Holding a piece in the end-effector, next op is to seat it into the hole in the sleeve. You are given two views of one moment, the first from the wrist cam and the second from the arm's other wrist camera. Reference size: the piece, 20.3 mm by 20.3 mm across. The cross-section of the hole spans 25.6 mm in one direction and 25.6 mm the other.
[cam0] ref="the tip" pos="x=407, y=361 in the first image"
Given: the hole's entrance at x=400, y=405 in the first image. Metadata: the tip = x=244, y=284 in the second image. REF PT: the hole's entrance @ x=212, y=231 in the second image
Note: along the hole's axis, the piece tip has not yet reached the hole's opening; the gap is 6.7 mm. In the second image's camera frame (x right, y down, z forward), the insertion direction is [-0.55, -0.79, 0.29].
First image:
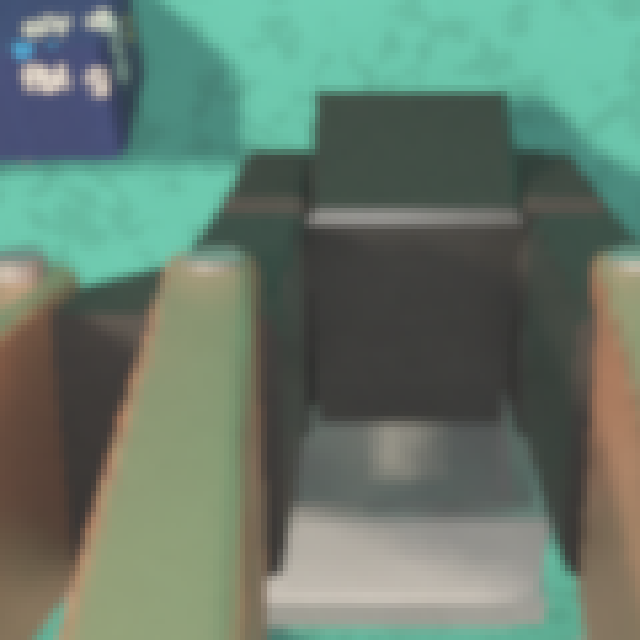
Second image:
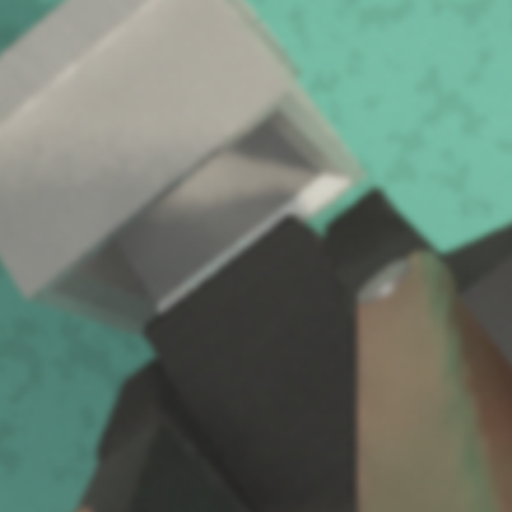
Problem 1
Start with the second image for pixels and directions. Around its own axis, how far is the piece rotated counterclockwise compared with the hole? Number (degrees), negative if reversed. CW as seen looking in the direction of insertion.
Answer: 0
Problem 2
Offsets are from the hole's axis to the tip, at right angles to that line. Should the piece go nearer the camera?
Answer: Yes
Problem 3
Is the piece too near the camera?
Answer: No
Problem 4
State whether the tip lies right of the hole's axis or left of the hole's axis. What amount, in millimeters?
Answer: 0.4 mm left
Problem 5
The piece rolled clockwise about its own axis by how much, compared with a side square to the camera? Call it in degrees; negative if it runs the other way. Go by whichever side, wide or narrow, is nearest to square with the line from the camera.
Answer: -10
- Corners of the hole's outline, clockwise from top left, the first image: x=298, y=326, x=500, y=325, x=514, y=491, x=289, y=492
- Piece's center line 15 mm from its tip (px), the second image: x=320, y=394
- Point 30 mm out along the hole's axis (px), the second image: x=366, y=453
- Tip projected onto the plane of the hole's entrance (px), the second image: x=212, y=237
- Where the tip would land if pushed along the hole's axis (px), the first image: x=405, y=397
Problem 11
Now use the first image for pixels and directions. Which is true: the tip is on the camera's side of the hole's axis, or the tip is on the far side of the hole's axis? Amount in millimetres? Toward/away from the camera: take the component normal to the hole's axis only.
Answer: 1.2 mm to the far side
